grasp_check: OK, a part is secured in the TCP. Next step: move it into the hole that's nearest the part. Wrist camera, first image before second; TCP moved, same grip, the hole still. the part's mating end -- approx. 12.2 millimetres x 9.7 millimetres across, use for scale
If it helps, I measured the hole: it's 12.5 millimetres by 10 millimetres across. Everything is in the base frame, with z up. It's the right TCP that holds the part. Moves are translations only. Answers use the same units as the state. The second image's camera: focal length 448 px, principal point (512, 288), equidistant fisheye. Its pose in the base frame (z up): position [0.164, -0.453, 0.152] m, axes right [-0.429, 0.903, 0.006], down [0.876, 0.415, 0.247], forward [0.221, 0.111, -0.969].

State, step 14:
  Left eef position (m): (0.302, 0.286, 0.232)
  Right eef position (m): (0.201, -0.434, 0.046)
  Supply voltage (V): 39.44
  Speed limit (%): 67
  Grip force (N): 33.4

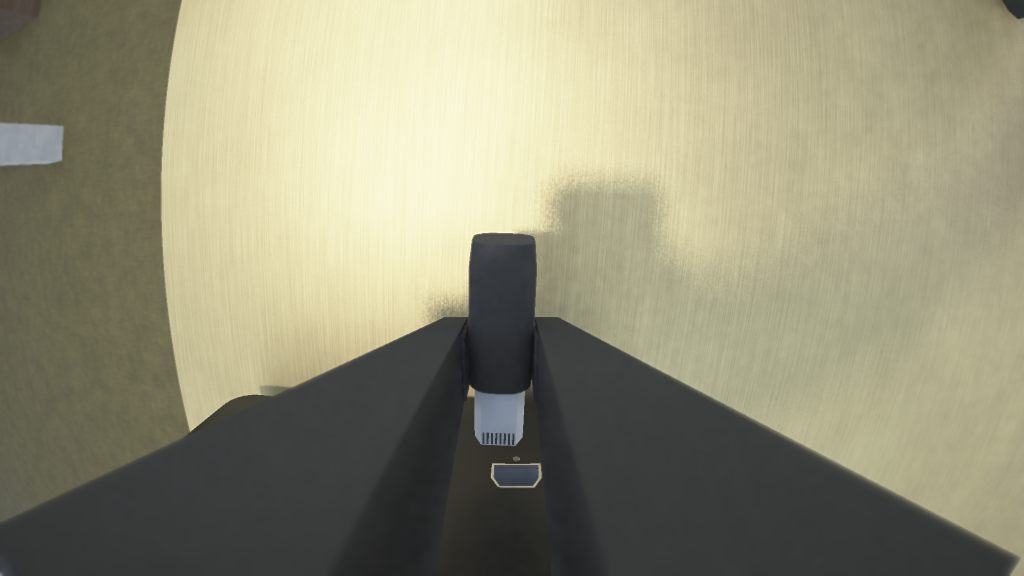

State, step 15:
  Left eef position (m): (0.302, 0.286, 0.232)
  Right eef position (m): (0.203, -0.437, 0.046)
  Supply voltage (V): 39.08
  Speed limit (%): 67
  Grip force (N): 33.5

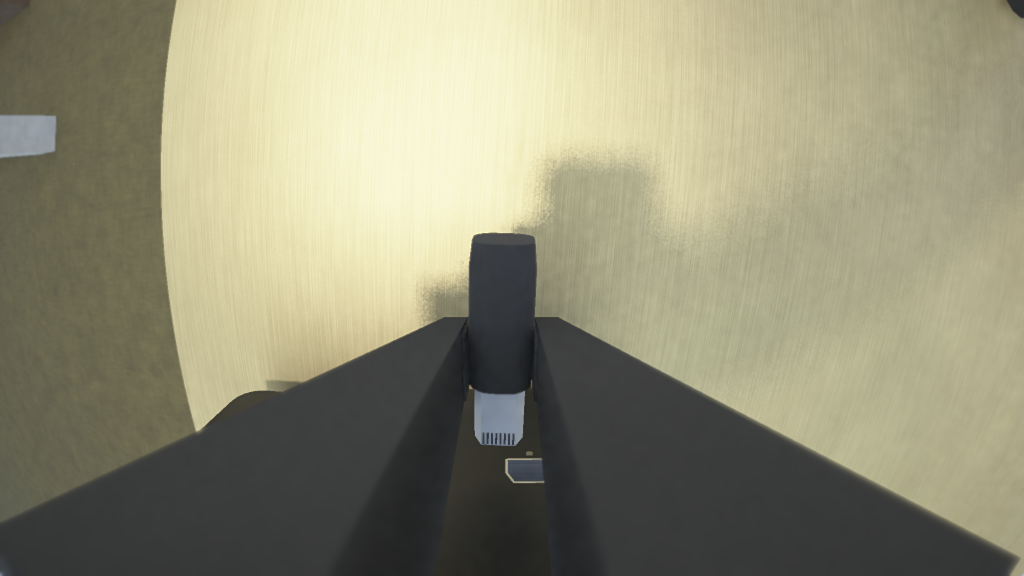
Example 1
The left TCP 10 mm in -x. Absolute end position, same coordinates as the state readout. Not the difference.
(0.292, 0.286, 0.232)
